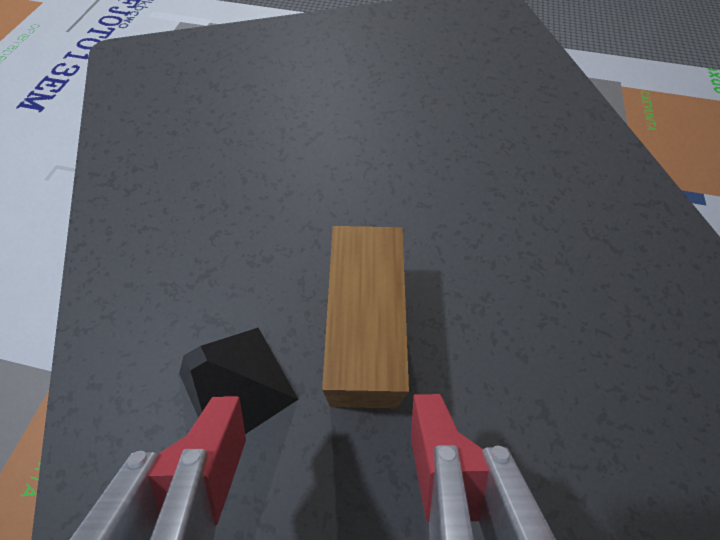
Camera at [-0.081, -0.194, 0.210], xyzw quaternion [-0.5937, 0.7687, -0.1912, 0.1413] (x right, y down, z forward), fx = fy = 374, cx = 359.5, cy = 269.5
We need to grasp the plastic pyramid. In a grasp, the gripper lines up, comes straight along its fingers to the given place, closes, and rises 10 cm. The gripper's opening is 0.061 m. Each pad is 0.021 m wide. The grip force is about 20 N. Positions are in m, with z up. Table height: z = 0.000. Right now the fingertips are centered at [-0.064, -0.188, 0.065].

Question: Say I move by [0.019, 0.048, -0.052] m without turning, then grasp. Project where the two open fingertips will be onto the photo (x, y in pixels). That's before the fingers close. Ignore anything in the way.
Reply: [167, 417] and [292, 415]

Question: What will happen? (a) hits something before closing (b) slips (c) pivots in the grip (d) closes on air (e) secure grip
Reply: b

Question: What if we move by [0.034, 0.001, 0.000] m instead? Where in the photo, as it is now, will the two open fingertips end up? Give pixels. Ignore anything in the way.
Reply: [231, 331] and [383, 329]

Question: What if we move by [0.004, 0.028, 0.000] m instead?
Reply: [162, 429] and [334, 427]

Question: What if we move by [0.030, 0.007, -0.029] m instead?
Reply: [237, 363] and [369, 362]
